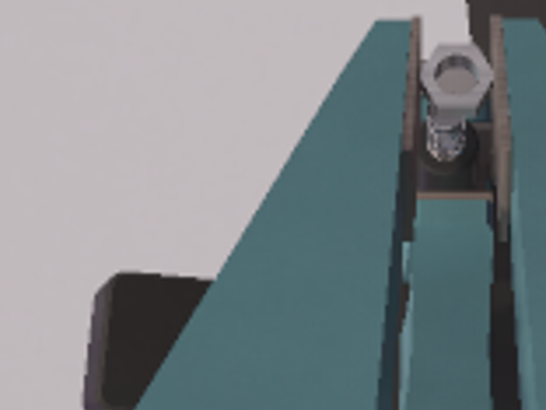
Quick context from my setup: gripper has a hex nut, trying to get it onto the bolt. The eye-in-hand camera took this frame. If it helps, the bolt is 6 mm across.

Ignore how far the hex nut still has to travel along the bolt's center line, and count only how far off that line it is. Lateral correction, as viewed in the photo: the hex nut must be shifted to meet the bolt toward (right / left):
Left
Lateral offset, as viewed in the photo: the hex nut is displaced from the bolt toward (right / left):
Right
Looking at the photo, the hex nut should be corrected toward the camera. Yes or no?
Yes
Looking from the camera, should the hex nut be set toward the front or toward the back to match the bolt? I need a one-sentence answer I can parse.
It should be set toward the front.
